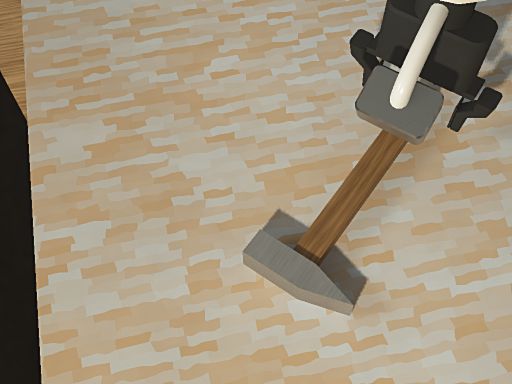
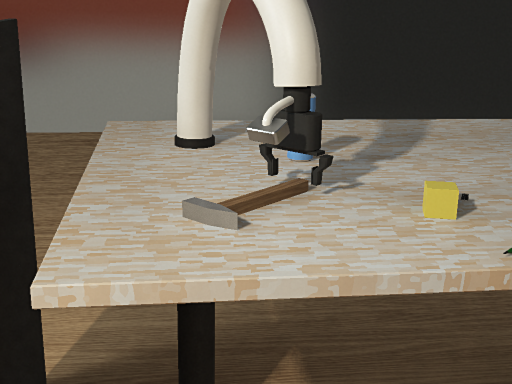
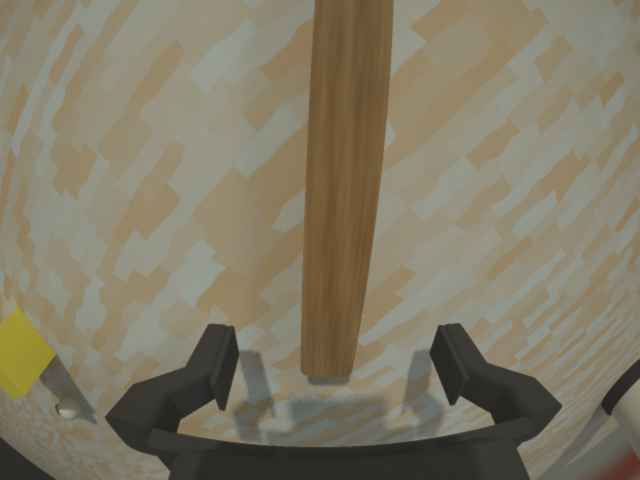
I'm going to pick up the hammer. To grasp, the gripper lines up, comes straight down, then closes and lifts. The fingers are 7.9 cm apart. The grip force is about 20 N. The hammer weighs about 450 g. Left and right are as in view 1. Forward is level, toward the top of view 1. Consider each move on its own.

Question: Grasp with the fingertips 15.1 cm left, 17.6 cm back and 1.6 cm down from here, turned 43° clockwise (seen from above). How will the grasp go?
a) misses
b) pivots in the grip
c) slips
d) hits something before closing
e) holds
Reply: c

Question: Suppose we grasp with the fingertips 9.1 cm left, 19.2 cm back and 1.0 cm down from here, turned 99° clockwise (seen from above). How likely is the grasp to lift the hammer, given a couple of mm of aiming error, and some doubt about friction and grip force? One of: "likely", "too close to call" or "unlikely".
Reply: too close to call

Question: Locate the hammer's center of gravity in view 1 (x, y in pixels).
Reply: (301, 258)

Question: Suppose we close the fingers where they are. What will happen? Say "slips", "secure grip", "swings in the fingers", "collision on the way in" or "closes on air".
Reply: closes on air

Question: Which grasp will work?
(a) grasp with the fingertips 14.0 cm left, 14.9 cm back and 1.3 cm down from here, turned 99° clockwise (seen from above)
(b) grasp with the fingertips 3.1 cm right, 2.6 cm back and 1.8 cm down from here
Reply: (a)

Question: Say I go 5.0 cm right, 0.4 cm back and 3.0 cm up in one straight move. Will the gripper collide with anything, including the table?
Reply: No.
